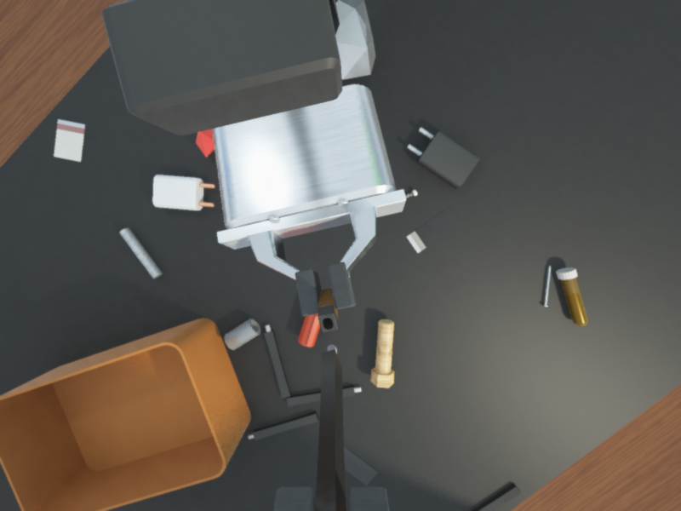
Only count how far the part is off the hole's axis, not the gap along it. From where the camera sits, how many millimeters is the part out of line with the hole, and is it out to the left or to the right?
2 mm, to the right
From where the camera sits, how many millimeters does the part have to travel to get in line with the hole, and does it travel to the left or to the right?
2 mm, to the left
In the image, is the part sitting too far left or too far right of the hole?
Right
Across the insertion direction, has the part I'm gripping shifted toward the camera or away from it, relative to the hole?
It has shifted away from the camera.
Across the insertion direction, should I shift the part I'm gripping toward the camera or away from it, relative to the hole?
I should shift it toward the camera.
